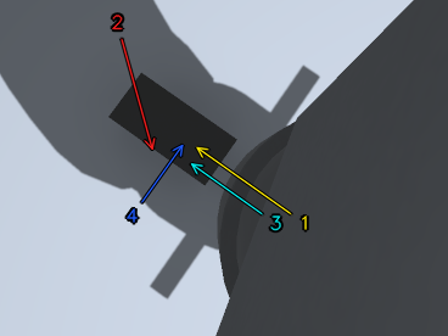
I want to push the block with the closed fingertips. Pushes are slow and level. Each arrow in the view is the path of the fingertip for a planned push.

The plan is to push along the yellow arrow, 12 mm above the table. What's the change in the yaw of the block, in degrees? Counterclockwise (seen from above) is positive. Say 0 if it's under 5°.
0
